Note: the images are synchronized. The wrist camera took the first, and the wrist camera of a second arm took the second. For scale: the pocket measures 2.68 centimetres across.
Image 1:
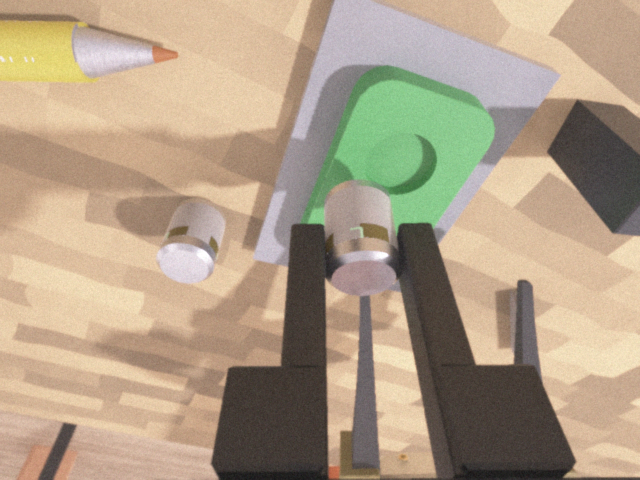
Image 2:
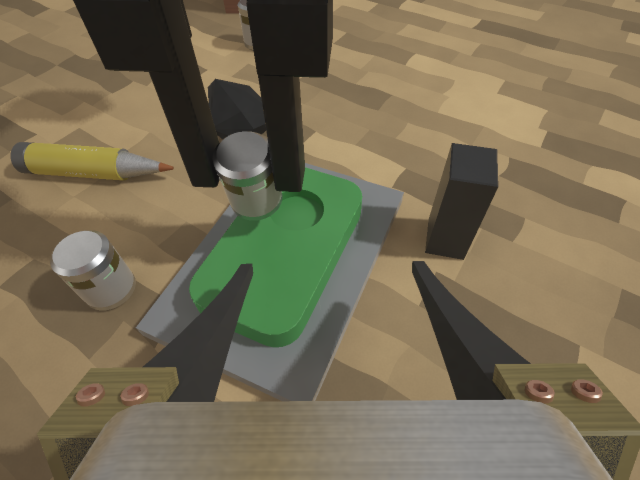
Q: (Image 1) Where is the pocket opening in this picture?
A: (400, 165)
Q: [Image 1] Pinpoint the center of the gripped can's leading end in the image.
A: (357, 200)
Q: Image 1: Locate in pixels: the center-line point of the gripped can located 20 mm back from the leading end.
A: (360, 243)
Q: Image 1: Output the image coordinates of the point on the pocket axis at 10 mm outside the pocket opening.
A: (404, 180)
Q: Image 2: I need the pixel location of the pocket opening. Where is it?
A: (296, 209)
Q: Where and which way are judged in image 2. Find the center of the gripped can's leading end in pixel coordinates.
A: (257, 200)
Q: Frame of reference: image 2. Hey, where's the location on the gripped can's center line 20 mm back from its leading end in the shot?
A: (248, 173)
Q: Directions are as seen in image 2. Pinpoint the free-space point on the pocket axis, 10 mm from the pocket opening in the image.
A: (295, 195)
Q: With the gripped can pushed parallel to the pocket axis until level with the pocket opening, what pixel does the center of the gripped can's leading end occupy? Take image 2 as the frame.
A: (260, 217)
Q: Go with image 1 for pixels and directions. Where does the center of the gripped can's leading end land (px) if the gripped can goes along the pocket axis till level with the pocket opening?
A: (354, 181)
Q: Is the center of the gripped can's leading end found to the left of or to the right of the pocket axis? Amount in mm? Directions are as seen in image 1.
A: 17.9 mm left
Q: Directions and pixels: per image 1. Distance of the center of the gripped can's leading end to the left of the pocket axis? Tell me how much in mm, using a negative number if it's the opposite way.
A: 17.9
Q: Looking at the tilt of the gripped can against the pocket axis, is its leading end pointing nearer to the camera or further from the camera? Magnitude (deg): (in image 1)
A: 8° nearer
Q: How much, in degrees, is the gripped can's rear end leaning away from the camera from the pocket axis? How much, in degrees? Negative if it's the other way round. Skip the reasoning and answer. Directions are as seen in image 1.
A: 8
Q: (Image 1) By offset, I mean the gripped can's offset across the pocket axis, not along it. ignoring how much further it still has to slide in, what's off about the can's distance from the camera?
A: it's too far
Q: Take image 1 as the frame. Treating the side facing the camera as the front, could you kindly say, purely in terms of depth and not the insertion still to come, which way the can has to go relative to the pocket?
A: Toward the front
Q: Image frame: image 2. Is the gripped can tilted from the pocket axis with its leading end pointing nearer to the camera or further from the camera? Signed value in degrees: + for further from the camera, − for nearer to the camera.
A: 8
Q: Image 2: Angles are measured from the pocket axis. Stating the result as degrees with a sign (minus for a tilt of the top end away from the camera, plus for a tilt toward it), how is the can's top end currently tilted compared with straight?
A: +8°
